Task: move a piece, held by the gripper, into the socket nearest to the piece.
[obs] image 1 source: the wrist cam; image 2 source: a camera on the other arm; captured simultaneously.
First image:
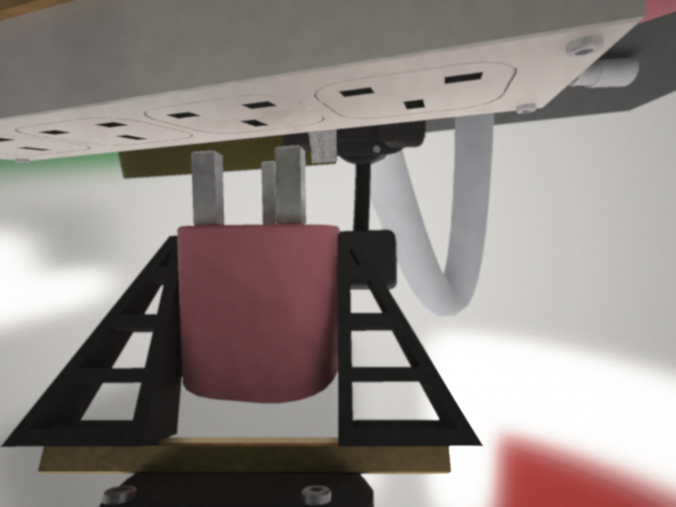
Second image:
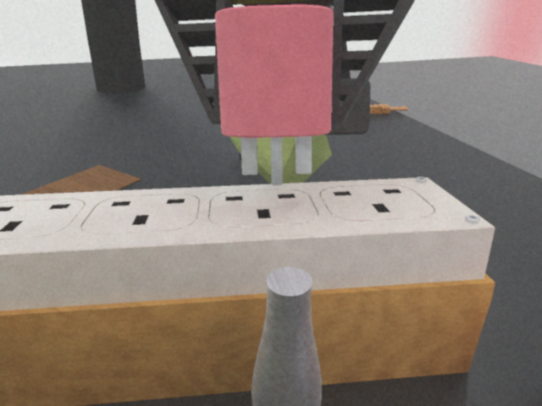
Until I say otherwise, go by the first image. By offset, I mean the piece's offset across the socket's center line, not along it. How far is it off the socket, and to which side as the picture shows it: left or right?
5 mm to the right
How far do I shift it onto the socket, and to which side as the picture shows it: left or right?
5 mm to the left
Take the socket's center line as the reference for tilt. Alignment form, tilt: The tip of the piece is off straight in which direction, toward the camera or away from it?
The tip is off straight by 5.4° away from the camera.
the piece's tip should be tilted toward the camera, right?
yes
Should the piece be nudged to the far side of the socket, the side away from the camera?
Yes
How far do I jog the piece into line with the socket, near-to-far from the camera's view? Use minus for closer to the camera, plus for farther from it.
+3 mm
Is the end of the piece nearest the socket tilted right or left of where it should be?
right
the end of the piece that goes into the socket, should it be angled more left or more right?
left
